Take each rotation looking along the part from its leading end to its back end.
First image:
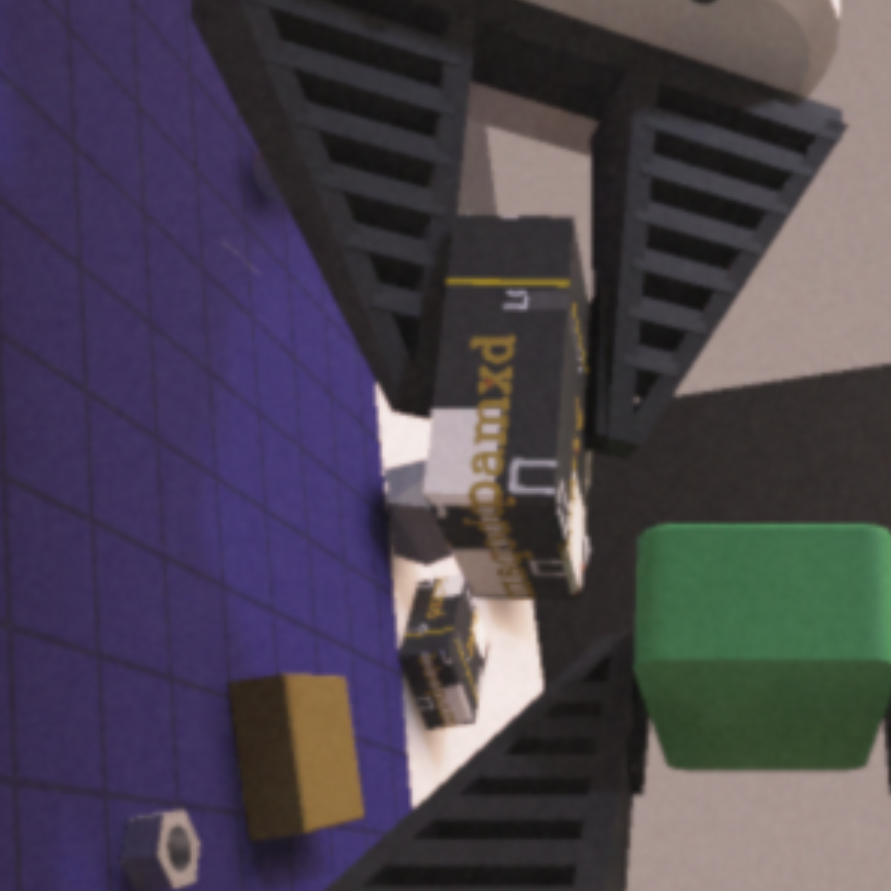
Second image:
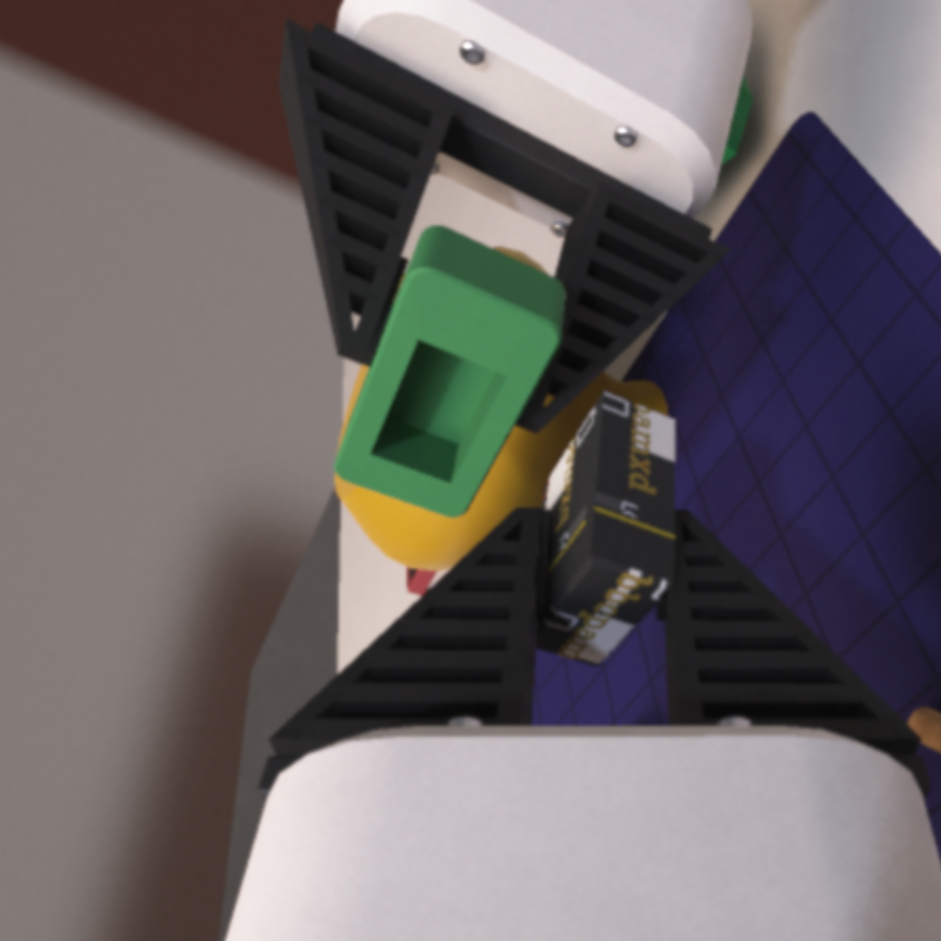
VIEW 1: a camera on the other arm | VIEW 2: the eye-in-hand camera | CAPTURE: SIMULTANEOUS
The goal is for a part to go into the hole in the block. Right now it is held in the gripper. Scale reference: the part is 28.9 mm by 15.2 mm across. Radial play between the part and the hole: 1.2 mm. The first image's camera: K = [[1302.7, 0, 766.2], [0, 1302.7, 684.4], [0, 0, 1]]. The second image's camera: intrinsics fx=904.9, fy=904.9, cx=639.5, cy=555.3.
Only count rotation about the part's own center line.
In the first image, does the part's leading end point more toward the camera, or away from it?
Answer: Toward
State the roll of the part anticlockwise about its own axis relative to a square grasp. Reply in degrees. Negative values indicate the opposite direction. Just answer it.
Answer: 25
